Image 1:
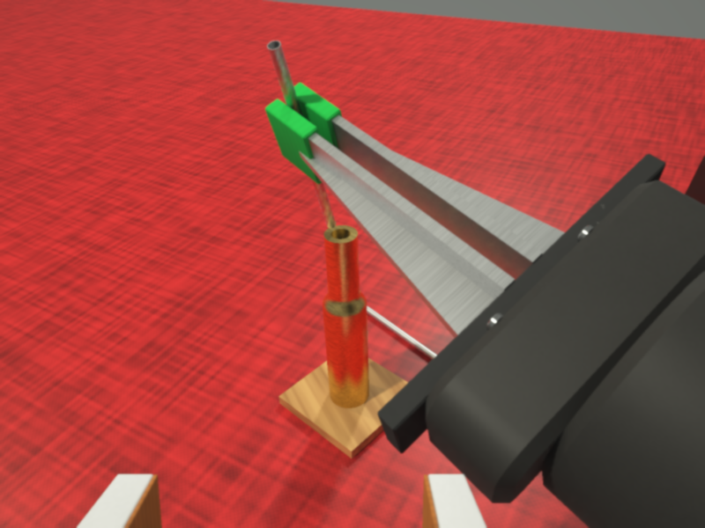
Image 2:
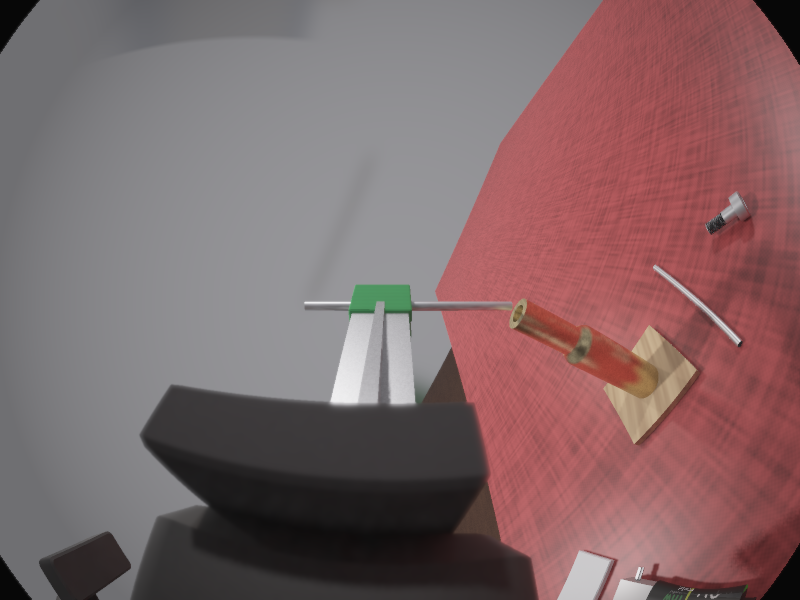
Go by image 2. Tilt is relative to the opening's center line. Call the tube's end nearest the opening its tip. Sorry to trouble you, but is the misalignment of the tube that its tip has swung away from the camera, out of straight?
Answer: Yes
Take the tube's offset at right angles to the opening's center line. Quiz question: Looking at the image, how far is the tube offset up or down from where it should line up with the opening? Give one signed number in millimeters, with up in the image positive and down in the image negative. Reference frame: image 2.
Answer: +1.6 mm
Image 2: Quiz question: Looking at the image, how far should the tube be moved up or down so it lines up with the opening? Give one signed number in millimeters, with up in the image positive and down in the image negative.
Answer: -1.6 mm
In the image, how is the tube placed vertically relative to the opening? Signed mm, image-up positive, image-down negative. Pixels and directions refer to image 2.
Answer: +1.6 mm
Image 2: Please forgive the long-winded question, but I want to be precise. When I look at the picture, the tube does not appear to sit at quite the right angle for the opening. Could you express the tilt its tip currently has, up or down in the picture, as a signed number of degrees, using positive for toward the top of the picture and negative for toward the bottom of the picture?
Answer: +24°
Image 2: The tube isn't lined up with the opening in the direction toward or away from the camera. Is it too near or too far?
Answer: Too far
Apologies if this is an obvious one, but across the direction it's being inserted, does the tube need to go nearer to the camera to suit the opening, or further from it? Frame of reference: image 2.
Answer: nearer
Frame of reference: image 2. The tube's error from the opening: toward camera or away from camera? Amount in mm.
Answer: Away from camera, 5.3 mm.
